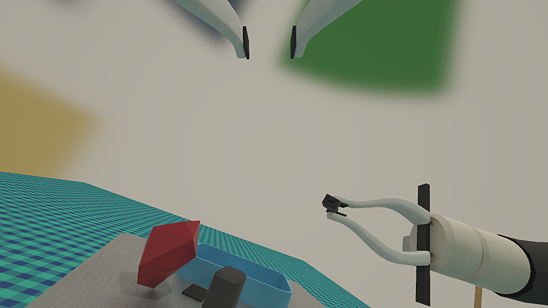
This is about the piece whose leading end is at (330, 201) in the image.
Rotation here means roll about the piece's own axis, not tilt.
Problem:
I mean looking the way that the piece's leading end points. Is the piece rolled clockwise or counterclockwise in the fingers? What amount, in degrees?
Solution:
counterclockwise, 18°

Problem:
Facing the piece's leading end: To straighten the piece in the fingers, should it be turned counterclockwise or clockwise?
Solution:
counterclockwise

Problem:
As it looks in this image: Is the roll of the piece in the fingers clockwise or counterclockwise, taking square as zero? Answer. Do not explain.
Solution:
clockwise
